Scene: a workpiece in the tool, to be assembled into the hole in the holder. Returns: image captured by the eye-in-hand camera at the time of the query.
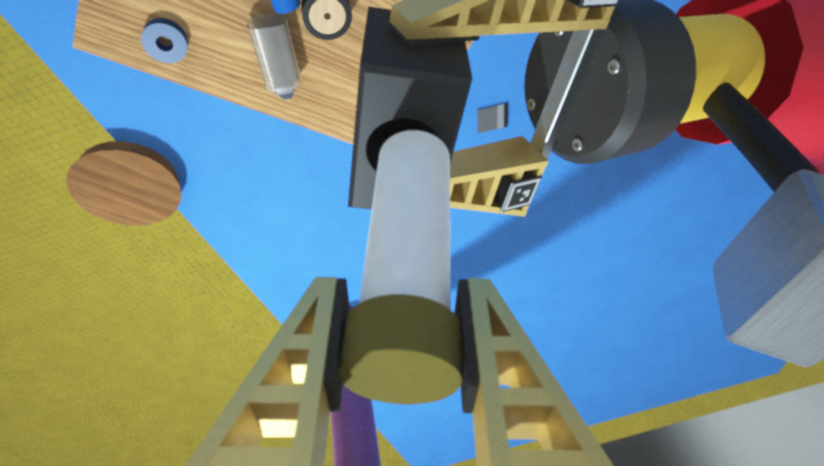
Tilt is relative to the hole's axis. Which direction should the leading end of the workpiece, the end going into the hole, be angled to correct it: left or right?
left
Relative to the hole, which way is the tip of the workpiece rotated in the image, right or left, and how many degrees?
Right, 3 degrees
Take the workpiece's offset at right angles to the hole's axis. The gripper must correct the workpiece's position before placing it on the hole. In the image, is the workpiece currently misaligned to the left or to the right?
To the right
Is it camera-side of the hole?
Yes.
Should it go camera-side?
No.
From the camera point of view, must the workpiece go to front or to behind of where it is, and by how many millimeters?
To behind, 1.0 mm
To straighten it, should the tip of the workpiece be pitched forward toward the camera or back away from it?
The tip should be pitched back away from the camera.
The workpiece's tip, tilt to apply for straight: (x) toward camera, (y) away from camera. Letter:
y
